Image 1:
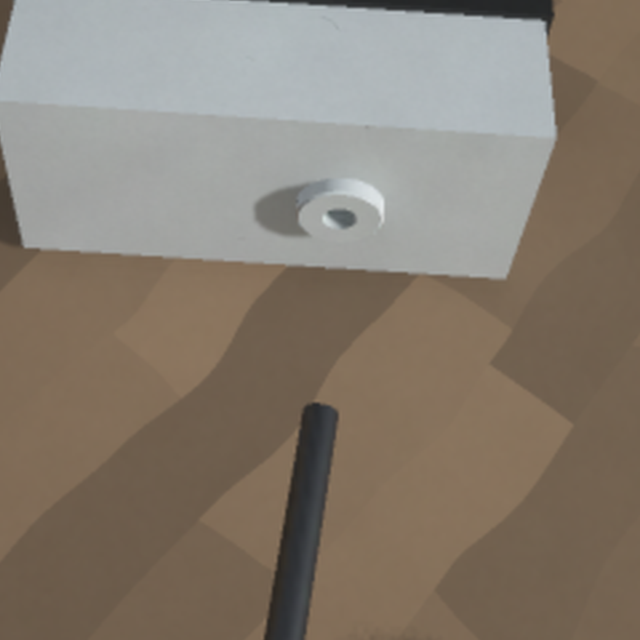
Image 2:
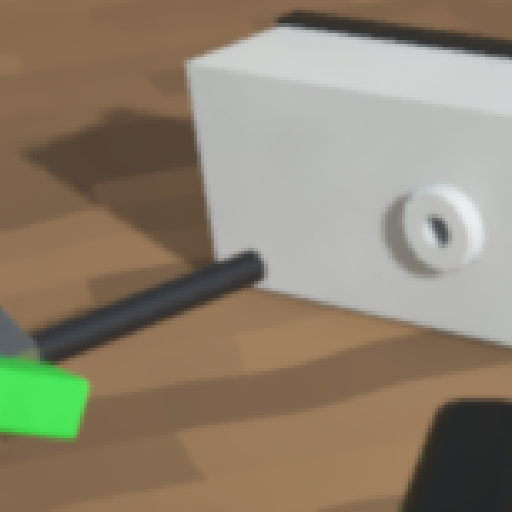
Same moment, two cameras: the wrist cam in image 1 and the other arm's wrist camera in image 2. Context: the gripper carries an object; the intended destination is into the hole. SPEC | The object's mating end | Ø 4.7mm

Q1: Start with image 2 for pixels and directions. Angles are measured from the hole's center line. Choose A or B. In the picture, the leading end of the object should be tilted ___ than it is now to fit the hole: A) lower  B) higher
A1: B
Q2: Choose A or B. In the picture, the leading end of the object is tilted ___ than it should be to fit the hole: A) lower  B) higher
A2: A
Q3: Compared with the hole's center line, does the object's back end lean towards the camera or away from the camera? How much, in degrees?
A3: away, 5°
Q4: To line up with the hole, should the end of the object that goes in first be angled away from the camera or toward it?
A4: away
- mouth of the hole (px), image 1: (339, 219)
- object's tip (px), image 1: (320, 412)
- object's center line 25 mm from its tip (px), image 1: (290, 601)
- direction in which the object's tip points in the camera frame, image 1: [0.16, -0.79, 0.60]
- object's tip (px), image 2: (254, 266)
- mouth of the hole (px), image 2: (436, 231)
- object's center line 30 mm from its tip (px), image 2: (70, 338)
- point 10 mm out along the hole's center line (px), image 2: (394, 254)
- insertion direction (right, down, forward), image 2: [0.52, -0.39, 0.76]
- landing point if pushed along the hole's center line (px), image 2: (419, 182)
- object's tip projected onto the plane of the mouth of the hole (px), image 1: (328, 188)
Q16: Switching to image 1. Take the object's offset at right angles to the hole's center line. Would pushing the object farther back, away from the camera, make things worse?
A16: No
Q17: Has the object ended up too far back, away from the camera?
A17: No
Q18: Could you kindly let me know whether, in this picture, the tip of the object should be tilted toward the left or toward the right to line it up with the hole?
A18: The tip should be tilted toward the left.
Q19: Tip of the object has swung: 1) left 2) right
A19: 2
